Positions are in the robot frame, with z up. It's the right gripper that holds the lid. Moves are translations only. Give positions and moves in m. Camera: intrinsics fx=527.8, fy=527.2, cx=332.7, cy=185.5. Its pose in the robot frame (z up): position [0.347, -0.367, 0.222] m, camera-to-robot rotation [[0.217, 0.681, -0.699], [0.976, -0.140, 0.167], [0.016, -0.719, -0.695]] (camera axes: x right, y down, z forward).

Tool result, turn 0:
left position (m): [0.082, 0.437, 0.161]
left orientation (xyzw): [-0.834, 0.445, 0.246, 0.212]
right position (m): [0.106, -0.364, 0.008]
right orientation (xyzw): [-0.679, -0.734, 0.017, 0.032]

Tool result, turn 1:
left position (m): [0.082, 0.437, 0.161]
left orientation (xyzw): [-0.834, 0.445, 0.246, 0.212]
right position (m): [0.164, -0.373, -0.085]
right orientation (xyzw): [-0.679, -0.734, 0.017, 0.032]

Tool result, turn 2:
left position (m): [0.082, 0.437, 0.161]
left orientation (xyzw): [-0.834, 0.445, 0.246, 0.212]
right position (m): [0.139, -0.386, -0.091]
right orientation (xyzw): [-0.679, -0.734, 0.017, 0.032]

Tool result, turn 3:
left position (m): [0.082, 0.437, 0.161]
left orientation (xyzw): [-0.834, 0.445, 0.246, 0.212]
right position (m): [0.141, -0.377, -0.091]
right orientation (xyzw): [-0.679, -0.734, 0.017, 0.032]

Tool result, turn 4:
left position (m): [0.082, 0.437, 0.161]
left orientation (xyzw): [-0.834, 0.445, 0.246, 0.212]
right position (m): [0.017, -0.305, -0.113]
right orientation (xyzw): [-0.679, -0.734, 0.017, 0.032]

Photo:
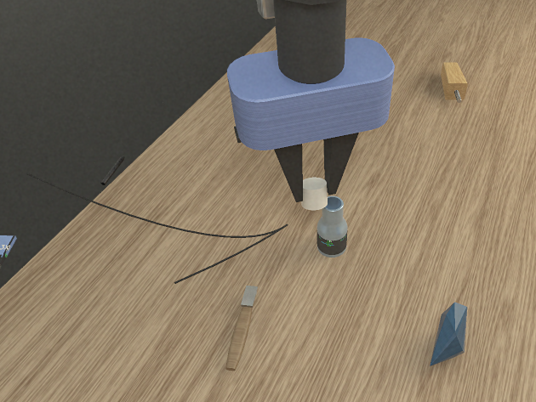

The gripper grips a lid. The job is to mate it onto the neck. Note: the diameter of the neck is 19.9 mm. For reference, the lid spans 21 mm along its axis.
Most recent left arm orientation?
[-0.834, 0.445, 0.246, 0.212]
